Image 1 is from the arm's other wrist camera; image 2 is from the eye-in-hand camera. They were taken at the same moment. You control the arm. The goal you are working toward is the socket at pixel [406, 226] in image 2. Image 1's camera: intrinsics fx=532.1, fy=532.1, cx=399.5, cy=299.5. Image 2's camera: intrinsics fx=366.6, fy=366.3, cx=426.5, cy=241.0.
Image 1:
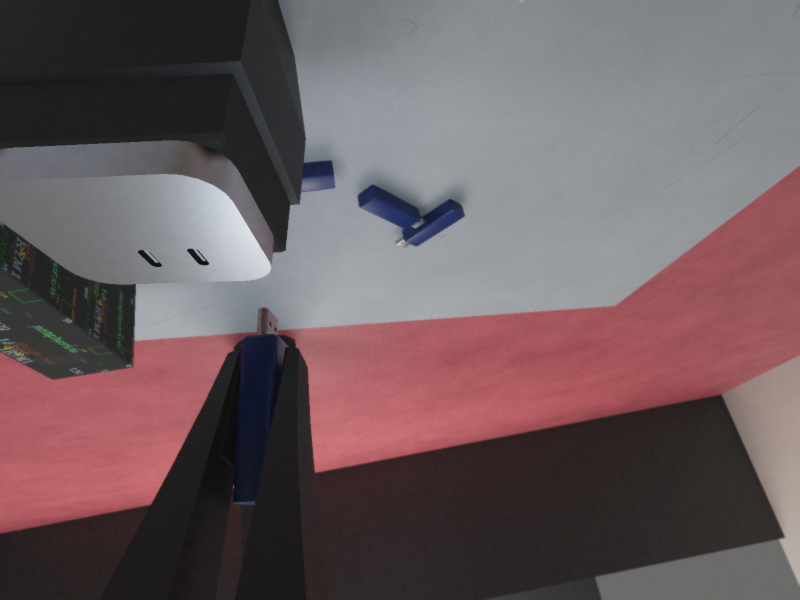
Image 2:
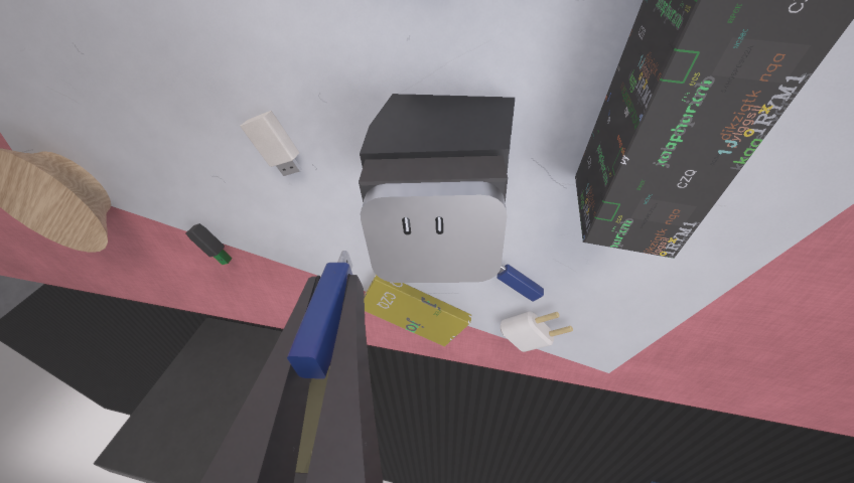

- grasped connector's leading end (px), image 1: x=268, y=313
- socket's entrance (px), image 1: x=198, y=257
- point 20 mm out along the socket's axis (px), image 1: x=184, y=333
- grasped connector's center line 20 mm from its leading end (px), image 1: x=264, y=400
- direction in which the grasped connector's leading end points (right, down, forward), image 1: [-0.06, -0.92, 0.40]
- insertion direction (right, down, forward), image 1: [0.00, -0.91, 0.41]
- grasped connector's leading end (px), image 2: x=347, y=258
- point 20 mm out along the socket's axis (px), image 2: x=401, y=265
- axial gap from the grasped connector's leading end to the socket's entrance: 15.8 mm
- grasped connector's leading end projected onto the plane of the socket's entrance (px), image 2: x=355, y=228
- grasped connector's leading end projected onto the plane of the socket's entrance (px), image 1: x=274, y=253

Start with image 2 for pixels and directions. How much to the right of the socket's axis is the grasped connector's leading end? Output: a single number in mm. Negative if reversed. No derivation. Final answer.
-18.2

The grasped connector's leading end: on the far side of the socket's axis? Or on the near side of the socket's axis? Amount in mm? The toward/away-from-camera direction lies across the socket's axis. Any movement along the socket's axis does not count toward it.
6.1 mm to the far side

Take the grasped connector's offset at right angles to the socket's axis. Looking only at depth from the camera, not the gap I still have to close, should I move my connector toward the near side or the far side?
Toward the near side.

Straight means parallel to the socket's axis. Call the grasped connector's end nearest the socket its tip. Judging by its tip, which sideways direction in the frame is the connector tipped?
Right

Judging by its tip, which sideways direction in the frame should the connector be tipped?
Left

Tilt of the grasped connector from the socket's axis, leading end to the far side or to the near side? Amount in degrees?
0°

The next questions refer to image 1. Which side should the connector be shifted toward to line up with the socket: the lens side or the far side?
the far side

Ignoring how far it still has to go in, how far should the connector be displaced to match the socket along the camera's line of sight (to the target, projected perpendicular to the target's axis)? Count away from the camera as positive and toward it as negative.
+8.0 mm
